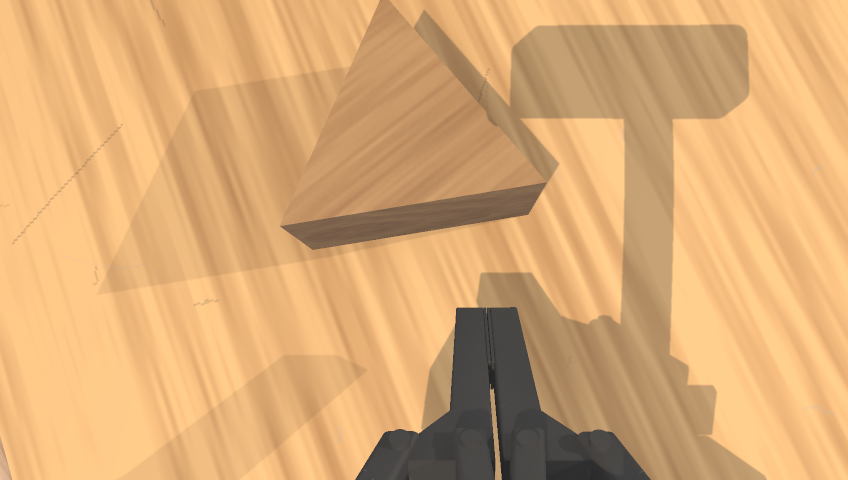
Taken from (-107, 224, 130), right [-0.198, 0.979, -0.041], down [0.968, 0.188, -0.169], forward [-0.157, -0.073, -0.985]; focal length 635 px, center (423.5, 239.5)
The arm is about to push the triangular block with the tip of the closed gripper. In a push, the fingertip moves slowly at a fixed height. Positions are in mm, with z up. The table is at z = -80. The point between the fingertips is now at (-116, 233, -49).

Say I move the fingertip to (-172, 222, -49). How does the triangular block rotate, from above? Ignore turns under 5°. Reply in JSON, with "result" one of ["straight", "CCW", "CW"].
{"result": "CCW"}
